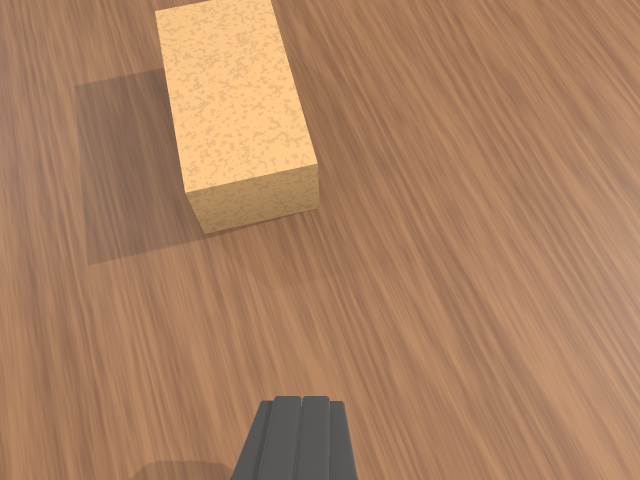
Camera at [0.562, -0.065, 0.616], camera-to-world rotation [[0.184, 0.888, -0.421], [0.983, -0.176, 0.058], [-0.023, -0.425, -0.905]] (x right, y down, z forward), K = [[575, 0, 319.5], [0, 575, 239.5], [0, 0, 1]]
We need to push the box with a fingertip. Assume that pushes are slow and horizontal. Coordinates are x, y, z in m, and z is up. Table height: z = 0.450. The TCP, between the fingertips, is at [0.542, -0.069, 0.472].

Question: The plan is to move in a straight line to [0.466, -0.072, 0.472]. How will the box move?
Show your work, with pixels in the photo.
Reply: The push goes from [302, 424] to [248, 162].
In the photo, it goes mostly up.
The center of mass is at [236, 108]. Projected to the push's height, it's at [232, 92].
The push's line passes through the center of mass.
Pushing up, through the center of mass, slides it with almost no turn.
Answer: It slides along with almost no turn.
